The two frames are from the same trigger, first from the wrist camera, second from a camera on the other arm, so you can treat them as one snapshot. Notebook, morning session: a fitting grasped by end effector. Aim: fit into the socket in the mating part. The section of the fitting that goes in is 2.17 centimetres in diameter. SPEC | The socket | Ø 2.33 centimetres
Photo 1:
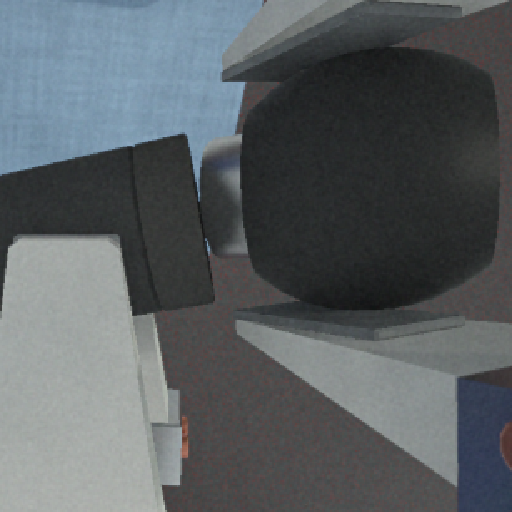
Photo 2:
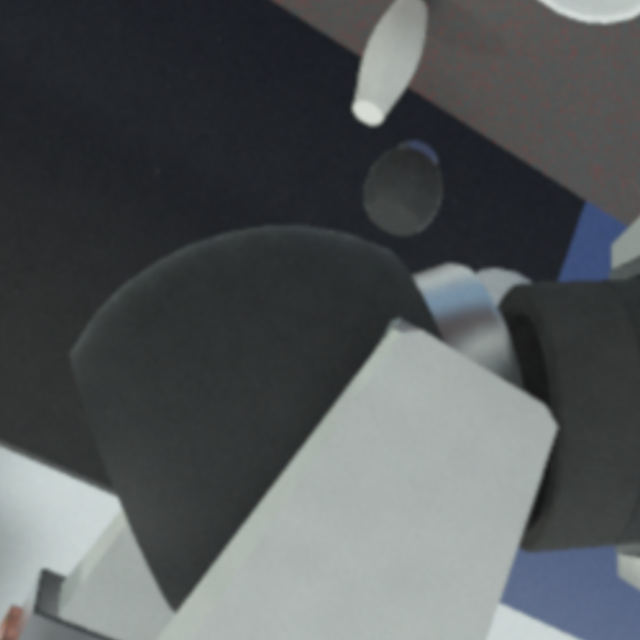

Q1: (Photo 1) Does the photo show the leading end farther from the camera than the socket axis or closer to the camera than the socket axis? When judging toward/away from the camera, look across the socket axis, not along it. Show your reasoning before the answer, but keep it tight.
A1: Photo 1: leading end at [215, 199], socket at [201, 218]
Photo 2: leading end at [483, 358], socket at [515, 421]
Let g be the gap along the axis, d the offset away from photo 1's camera, and s the offset downward in photo 1
s ≈ -2.8 mm
In photo 1 it looks 3.1 mm out along the axis: 1.0 g + 0.02 d = 3.1
In photo 2 it looks -7.0 mm across the axis (down is positive): -0.98 d + 0.19 s = -7.0
Solving: g = 3.0 mm, d = 6.6 mm
Answer: Farther
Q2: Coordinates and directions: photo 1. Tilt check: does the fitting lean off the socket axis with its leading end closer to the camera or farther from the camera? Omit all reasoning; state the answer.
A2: Farther
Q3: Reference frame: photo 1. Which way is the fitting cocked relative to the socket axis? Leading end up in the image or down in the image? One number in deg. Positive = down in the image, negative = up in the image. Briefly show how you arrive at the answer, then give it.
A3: Leading end at [215, 199]
30 mm back along its center line: [403, 180]
If it were straight, that would be at [394, 163]
The difference has a component of 18.0 px down in the image
At about 6.16 px/mm, that's 18.0 / 6.16 = 2.9 mm
Its back end leans asin(2.9 / 30) = 6° that way, so its leading end points up in the image
Answer: -6
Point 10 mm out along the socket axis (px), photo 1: [261, 207]
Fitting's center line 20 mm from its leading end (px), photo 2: [314, 419]
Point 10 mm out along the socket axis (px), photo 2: [427, 426]
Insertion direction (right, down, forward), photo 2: [0.99, -0.08, 0.14]
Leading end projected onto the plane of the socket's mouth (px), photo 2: [509, 357]
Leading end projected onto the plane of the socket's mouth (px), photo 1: [199, 203]
